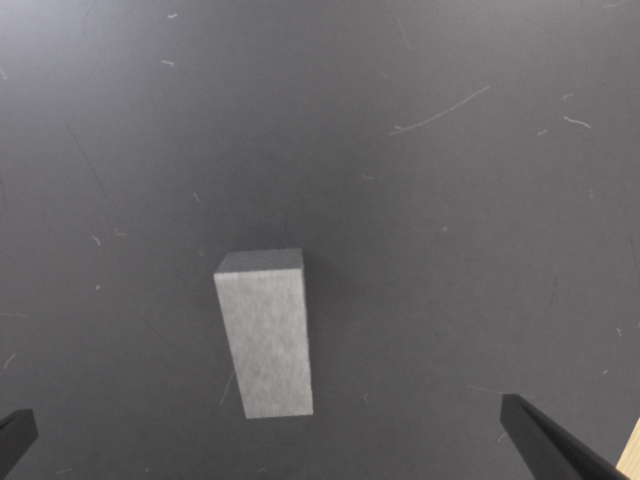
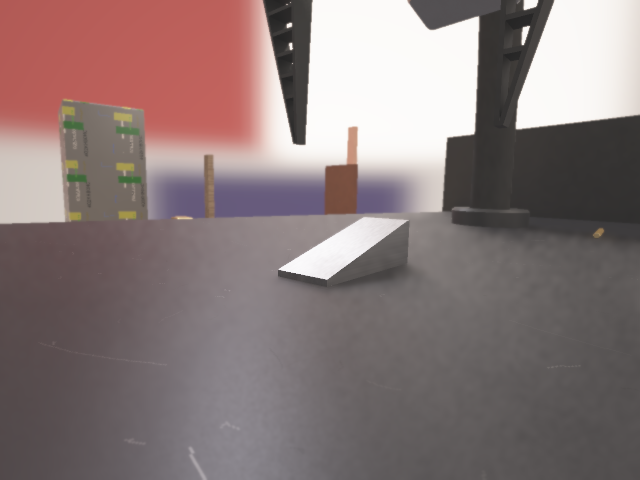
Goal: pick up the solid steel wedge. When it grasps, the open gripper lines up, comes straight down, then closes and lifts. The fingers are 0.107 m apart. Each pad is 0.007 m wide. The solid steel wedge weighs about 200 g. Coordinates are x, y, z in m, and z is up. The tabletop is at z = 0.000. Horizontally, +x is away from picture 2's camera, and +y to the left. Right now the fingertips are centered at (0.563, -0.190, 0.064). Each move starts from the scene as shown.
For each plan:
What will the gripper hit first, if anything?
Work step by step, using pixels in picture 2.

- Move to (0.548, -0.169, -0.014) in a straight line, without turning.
Path of the gripper's tip: (380, 137) to (333, 301)
Height above the table: 0.064 m to -0.014 m
After 0.069 m, a finger hits the table at (464, 294).
Answer: The table

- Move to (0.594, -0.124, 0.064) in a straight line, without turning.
Path of the gripper's tip: (380, 137) to (255, 142)
Height above the table: 0.064 m to 0.064 m
Nothing is in the way.
Answer: Nothing

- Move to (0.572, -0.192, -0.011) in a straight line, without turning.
Path of the gripper's tip: (380, 137) to (375, 282)
Height above the table: 0.064 m to -0.011 m
After 0.065 m, a finger hits the table at (490, 281).
Answer: The table
